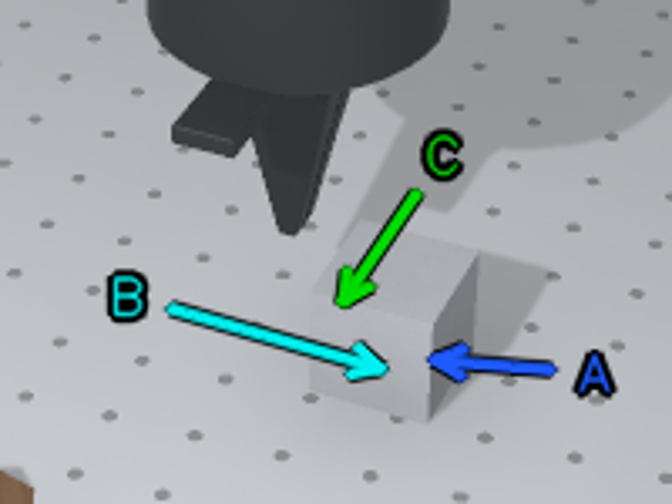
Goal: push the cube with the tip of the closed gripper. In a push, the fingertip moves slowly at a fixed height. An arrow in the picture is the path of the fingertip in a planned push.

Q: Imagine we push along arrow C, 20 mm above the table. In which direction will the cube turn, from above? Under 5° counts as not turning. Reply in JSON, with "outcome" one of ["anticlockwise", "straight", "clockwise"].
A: {"outcome": "anticlockwise"}
